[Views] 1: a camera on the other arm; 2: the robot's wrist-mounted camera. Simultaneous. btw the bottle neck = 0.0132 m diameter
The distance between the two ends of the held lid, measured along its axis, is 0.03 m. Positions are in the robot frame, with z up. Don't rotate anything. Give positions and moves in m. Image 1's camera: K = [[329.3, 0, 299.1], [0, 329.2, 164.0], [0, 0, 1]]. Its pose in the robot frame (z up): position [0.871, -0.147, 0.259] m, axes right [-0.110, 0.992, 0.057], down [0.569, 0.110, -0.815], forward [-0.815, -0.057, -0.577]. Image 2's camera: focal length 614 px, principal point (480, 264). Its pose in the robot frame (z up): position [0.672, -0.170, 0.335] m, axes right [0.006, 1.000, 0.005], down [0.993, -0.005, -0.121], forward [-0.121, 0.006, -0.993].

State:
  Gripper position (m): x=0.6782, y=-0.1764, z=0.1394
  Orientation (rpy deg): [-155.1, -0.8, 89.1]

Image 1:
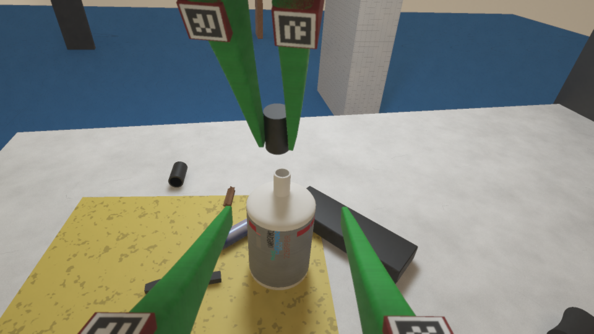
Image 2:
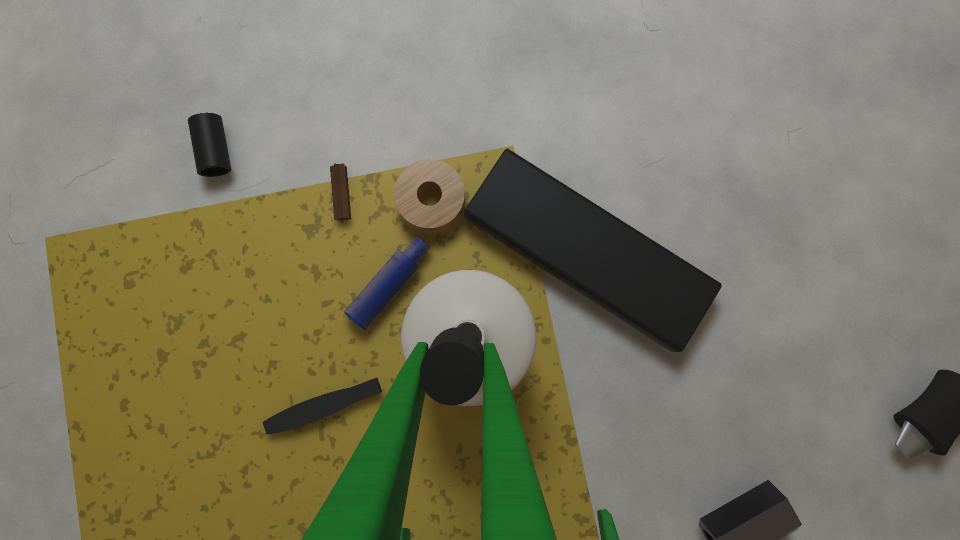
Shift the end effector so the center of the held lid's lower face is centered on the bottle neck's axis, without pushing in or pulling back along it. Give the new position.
x=0.6726, y=-0.1734, z=0.1394

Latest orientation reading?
[-155.1, -0.8, 89.1]

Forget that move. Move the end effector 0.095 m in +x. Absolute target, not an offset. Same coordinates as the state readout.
x=0.7732, y=-0.1764, z=0.1394
